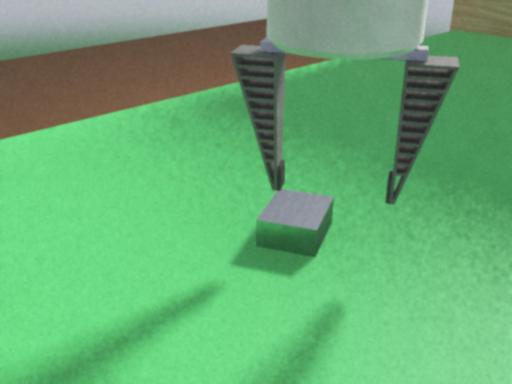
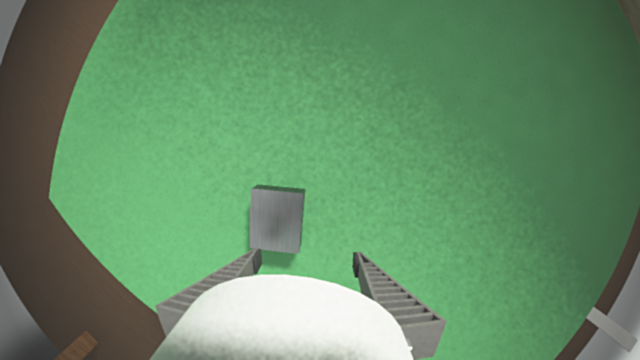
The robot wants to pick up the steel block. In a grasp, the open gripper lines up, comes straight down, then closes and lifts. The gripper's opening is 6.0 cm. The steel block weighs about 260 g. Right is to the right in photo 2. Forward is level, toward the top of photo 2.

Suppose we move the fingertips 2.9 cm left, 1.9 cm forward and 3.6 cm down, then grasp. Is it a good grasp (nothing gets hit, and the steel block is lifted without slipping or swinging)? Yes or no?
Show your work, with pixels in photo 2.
Open fingertips: (236, 213) and (310, 216)
Their height above the table: 0.4 cm
Way in: clear.
The fingers overlap it by 1.5 cm from their tips.
Width at the pads: 3.8 cm
Once gripped, the pads press on it head-on.
Weight: about 260 g
Center of mass: (277, 218), 0.1 cm horizontally from the middle of where it's gripped
The pads can hold that.
Answer: Yes
